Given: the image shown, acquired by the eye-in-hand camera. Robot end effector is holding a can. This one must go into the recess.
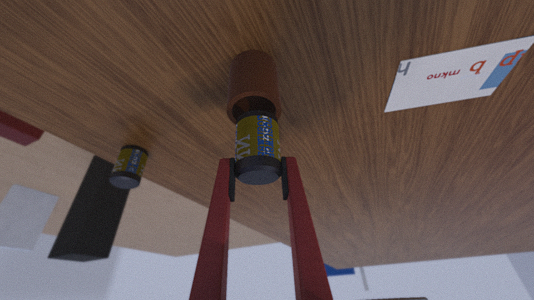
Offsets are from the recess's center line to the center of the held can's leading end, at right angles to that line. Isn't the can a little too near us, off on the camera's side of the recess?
No

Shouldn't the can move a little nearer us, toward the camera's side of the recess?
Yes

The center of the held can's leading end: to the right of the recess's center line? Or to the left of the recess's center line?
right

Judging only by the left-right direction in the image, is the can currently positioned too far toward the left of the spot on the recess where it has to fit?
No

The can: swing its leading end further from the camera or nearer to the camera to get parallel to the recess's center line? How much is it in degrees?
further, 6°

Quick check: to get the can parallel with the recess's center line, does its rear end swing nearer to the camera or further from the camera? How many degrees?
nearer, 6°
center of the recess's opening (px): [254, 112]
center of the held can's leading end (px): [257, 120]
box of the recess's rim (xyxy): [232, 95, 276, 126]
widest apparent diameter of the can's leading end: 35 px
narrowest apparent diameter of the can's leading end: 21 px
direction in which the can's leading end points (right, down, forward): [-0.04, -0.88, 0.47]
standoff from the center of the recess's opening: 3.5 mm
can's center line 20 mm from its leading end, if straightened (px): [257, 146]
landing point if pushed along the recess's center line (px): [256, 116]
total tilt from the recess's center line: 6°
